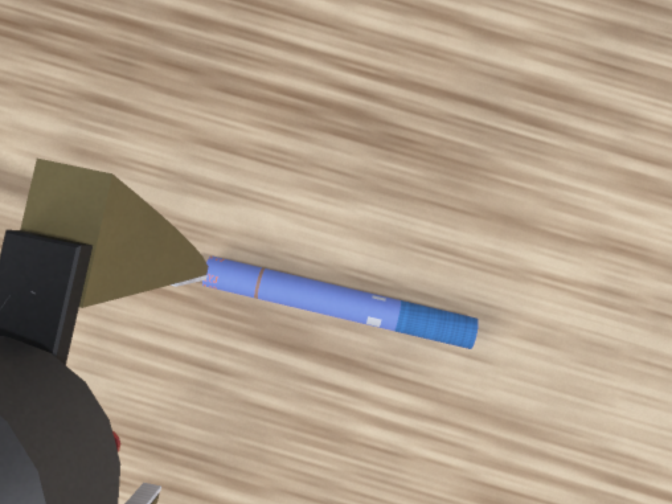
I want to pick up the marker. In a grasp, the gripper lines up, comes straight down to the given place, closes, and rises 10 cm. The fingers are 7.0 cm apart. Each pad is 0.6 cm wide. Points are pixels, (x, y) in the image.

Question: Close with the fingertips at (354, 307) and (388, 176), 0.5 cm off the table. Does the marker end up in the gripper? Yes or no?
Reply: No
